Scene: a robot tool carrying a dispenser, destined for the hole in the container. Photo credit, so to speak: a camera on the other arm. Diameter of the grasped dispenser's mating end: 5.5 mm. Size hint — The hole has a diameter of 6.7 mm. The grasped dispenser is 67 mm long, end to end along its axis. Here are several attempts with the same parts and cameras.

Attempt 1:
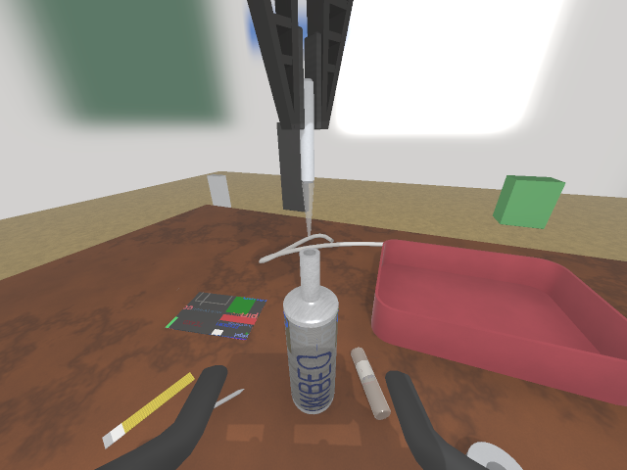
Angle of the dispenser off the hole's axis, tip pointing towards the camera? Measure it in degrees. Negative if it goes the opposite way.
0

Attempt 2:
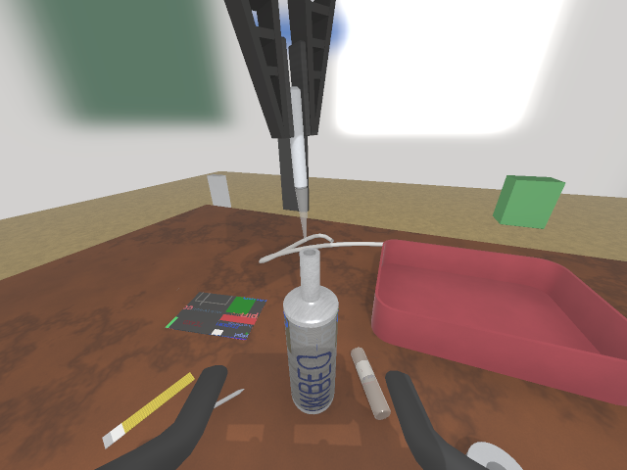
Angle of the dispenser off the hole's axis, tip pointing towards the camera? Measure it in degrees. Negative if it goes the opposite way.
-1

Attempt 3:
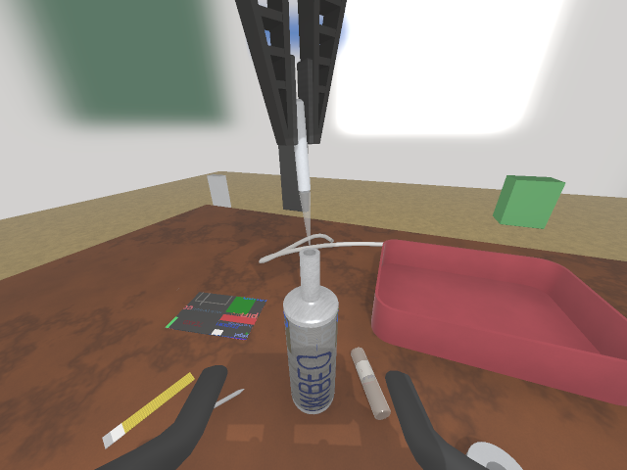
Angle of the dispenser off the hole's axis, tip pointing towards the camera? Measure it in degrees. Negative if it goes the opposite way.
3

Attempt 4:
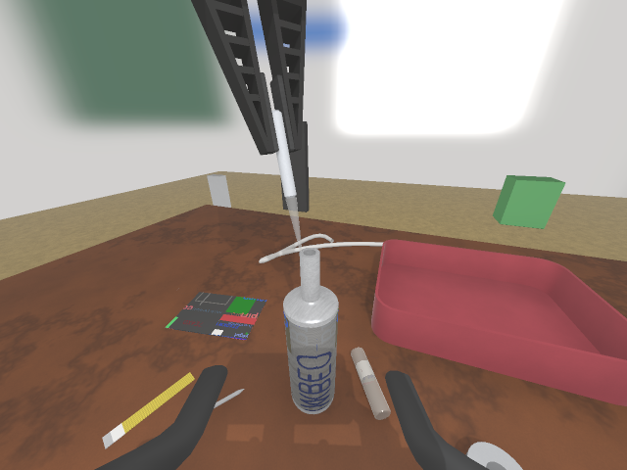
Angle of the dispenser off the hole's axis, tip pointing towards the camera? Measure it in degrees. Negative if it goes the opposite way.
11

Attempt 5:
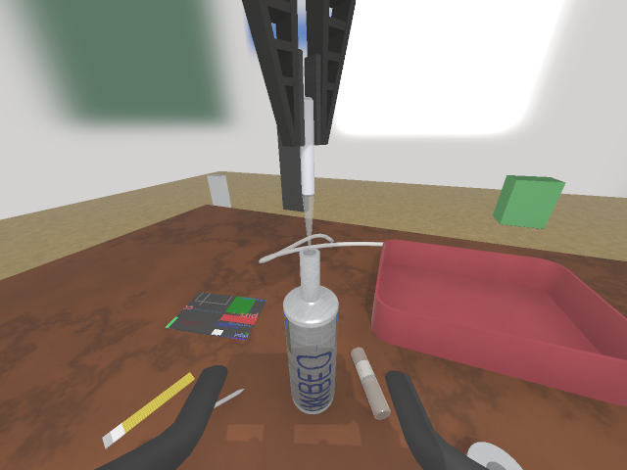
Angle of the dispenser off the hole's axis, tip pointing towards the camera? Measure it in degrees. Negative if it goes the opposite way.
0
